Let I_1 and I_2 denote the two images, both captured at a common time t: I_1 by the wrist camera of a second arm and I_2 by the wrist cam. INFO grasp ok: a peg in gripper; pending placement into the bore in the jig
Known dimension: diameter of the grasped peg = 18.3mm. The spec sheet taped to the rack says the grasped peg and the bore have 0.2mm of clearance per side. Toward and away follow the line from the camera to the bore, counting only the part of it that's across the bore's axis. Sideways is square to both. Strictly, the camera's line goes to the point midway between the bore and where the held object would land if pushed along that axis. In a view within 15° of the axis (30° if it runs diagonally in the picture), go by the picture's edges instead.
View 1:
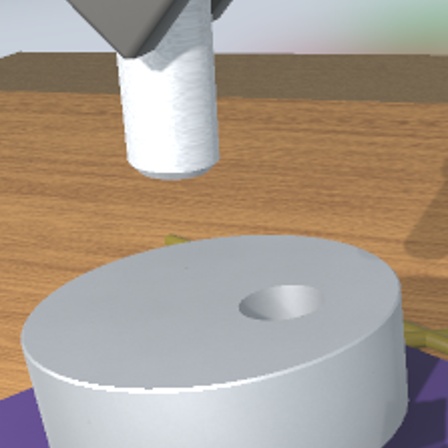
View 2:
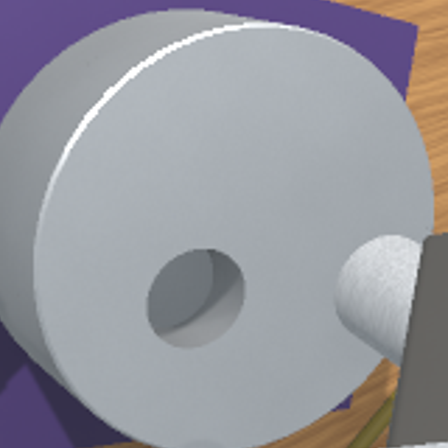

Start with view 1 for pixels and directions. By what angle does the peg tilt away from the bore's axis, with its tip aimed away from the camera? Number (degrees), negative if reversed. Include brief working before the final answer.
If it were straight, the peg would be seen about 75° from end-on
It's seen about 72° from end-on
Its rear end leans 75 - 72 = 3° closer to the camera, so its tip points farther from the camera
Final answer: 3

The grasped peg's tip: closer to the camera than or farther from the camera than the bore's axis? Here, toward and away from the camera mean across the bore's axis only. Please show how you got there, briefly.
View 1: tip at (174, 167), bore at (281, 302)
View 2: tip at (376, 283), bore at (198, 299)
Let g be the gap along the axis, d the offset away from view 1's camera, and s the offset to the right in view 1
s ≈ -17.7 mm
In view 1 it looks 29.3 mm out along the axis: 0.92 g + 0.38 d + 0.02 s = 29.3
In view 2 it looks 22.5 mm out along the axis: 0.55 g + 0.83 d - 0.05 s = 22.5
Solving: g = 29.6 mm, d = 6.4 mm
Final answer: Farther

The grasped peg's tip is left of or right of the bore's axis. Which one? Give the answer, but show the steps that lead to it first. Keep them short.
Tip at (174, 167), bore at (281, 302)
Gap along the axis ≈ 29.3 mm
Pushed straight in, it lands at (198, 302)
Its miss has a component of 82.3 px left
Scale that way ≈ 4.65 px/mm
Offset = 82.3 / 4.65 = 17.7 mm
Final answer: Left
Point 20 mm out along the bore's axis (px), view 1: (269, 210)
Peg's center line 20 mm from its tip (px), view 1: (166, 64)
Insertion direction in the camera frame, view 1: [0.09, 0.84, 0.54]
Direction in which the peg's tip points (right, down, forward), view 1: [-0.01, 0.82, 0.57]
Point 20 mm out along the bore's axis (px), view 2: (258, 334)
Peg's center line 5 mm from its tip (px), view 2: (393, 293)
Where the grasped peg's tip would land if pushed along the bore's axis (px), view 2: (280, 239)
